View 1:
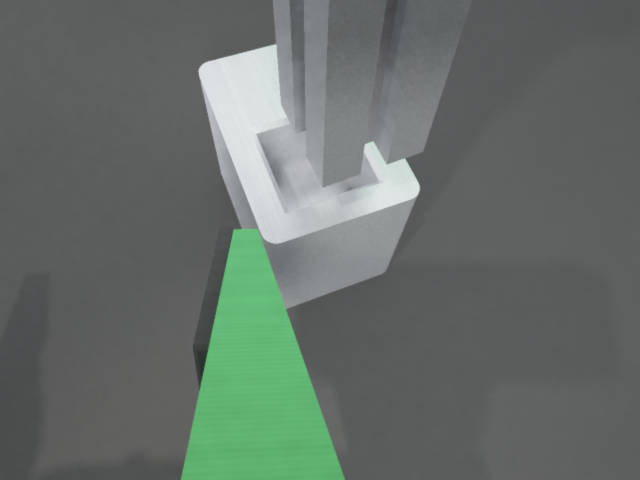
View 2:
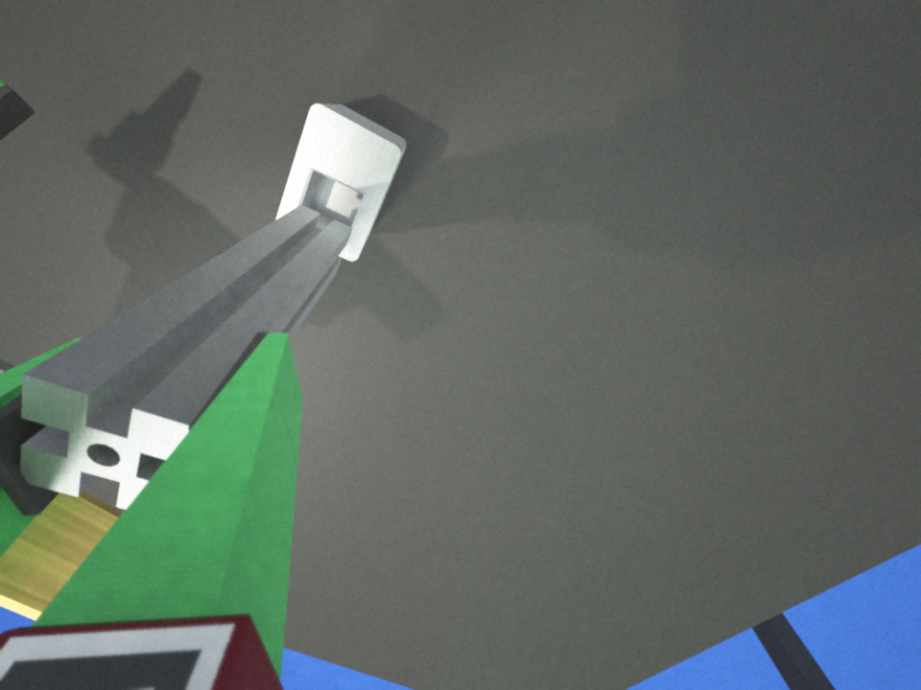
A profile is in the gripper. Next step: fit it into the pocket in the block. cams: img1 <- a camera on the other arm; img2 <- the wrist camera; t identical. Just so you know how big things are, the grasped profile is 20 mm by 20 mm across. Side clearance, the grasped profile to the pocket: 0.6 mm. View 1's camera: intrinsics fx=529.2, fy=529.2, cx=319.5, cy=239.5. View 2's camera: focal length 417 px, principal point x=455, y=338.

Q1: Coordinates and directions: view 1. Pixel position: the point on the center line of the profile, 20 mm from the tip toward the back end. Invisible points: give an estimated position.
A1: x=359, y=45
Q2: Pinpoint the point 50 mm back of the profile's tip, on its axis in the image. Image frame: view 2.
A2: x=272, y=286
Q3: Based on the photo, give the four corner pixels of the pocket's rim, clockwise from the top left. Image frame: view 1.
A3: x=255, y=130, x=342, y=105, x=379, y=178, x=288, y=207
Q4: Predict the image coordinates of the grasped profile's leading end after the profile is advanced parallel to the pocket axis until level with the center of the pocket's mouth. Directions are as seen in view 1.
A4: x=342, y=179
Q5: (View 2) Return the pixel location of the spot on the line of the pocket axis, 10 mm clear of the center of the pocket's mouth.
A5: x=323, y=213
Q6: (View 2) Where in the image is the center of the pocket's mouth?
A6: x=329, y=207
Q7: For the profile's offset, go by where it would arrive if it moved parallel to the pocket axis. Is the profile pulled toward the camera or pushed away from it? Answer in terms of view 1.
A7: pulled
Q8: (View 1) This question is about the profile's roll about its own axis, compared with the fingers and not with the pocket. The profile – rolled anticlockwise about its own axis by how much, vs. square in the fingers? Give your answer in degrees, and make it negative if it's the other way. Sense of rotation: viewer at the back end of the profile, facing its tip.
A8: -26
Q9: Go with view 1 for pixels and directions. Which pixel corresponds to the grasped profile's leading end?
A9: x=350, y=127
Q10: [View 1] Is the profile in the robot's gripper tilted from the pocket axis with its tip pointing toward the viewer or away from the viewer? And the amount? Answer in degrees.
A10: 0°
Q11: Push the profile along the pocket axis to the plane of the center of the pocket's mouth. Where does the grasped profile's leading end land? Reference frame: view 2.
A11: x=329, y=228
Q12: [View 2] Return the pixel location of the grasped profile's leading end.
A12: x=319, y=240
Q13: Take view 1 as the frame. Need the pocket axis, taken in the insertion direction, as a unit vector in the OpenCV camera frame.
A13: [-0.05, 0.43, 0.90]
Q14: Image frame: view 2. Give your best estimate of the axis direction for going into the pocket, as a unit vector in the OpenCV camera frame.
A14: [-0.05, -0.49, 0.87]
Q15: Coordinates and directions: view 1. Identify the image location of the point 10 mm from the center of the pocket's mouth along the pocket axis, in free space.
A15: x=318, y=125
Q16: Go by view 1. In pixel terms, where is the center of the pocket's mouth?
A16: x=316, y=154
